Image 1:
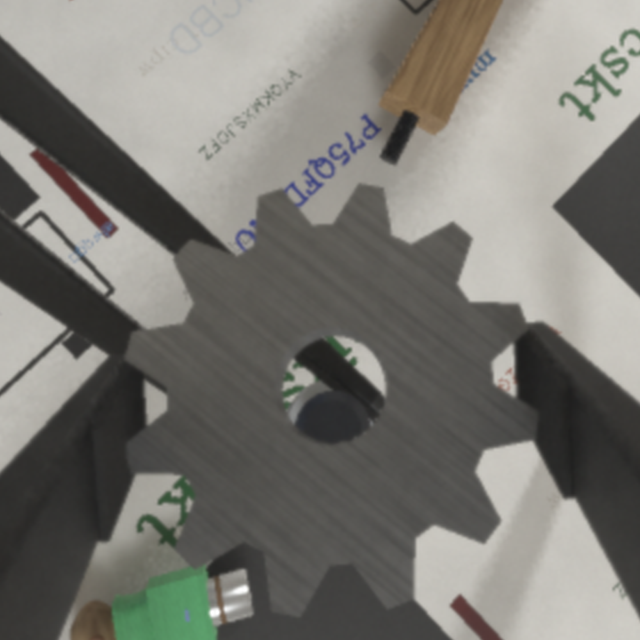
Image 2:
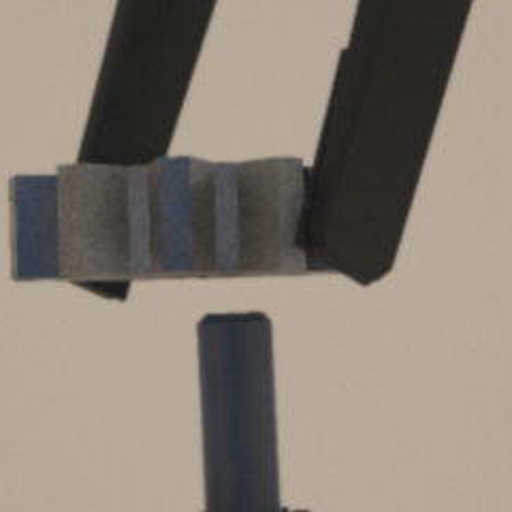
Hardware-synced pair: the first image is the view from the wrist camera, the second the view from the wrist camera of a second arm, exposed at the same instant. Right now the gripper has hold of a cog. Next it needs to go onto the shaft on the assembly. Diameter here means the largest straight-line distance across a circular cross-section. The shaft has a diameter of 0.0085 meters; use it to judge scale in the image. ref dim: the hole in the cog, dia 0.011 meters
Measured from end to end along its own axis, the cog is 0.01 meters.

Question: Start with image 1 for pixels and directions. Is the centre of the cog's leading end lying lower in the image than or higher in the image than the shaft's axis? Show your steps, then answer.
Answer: Leading end at [334, 388], shaft at [332, 430]
Gap along the axis ≈ 4.2 mm
Pushed straight on, it lands at [333, 390]
Its miss has a component of 40.5 px toward the top of the picture
Scale that way ≈ 9.55 px/mm
Offset = 40.5 / 9.55 = 4.2 mm
So: higher
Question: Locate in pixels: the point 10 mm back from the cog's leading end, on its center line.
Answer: [331, 385]
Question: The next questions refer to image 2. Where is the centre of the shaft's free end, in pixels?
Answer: [233, 312]
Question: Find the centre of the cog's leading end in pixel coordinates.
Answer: [200, 276]
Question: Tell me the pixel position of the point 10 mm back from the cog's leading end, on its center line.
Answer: [198, 184]
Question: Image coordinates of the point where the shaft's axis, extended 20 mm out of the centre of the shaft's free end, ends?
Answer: [225, 135]
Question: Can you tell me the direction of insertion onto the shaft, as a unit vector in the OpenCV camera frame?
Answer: [0.05, 1.00, -0.04]
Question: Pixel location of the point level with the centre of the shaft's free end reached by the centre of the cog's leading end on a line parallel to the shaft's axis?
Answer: [202, 314]
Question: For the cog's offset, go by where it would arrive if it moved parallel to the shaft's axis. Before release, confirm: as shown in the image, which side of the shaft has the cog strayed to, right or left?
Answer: Left
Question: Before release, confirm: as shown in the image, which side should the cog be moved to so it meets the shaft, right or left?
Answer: Right
